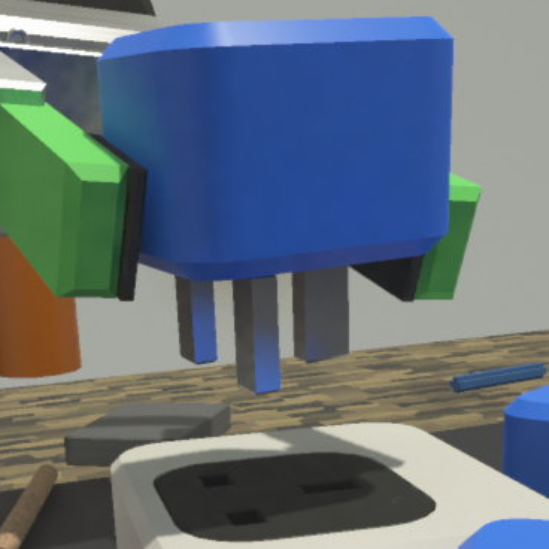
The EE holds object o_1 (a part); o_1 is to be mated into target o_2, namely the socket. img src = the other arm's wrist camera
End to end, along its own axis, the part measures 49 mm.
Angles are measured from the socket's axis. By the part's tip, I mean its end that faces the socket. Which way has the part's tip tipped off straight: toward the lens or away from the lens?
Away from the lens, by 5°.
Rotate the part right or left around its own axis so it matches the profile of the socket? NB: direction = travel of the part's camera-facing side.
Left
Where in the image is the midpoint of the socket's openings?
[286, 490]
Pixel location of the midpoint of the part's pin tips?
[280, 365]
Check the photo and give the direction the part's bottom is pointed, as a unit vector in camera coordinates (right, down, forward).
[0.05, 0.93, 0.37]
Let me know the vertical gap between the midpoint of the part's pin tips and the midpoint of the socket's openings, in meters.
0.021
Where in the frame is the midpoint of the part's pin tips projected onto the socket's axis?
[282, 365]
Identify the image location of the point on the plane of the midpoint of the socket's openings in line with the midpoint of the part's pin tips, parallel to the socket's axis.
[284, 491]
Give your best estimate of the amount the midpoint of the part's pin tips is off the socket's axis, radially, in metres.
0.000
